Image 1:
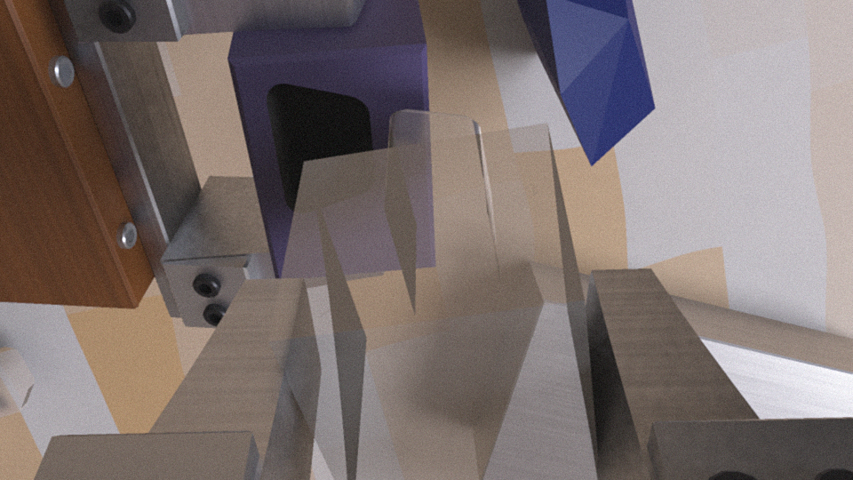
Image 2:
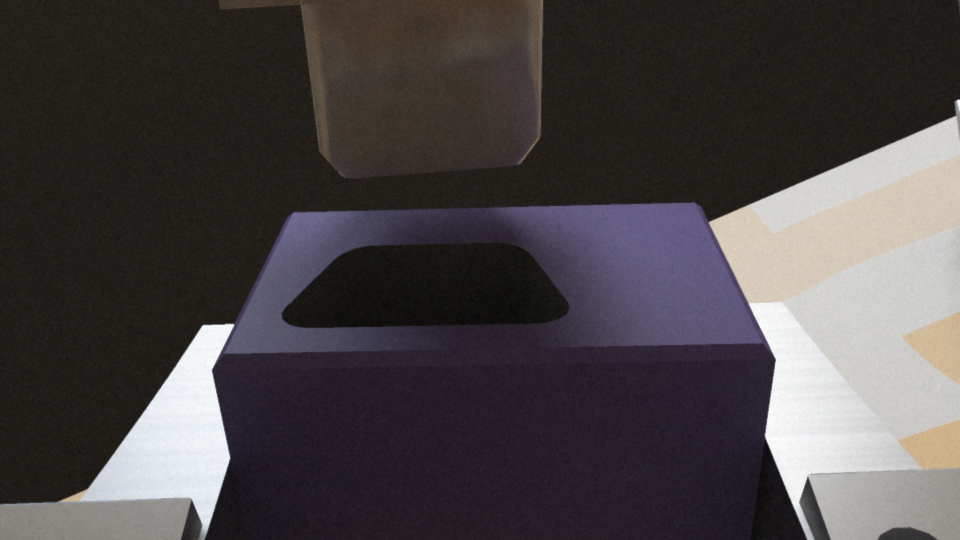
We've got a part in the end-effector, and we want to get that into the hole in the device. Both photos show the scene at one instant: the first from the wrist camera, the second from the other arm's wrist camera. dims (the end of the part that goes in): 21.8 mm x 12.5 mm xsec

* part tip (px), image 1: x=444, y=155
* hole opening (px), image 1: x=324, y=150
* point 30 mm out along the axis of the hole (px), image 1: x=322, y=278
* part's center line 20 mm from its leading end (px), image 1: x=446, y=242
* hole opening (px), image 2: x=429, y=281
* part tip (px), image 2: x=428, y=149
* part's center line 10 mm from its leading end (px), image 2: x=423, y=57
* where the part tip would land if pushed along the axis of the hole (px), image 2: x=431, y=200
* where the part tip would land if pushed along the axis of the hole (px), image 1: x=440, y=135
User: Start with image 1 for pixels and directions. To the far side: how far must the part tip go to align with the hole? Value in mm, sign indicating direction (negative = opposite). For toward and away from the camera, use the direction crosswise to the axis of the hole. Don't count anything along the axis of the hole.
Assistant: 1.0
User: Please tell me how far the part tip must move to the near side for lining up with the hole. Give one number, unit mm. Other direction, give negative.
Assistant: -1.0
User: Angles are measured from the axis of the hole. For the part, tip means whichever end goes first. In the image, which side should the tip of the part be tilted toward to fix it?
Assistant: Left
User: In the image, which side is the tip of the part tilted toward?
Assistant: Right
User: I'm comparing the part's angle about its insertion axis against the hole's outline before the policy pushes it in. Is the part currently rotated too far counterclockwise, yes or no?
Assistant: Yes.
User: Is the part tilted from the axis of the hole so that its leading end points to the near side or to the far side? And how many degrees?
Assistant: near side, 1.0 deg
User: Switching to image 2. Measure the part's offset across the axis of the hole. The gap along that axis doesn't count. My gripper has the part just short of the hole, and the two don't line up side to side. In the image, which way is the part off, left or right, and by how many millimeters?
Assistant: Right, 0.8 mm
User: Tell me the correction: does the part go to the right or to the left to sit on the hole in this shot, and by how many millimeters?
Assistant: To the left, 0.8 millimeters
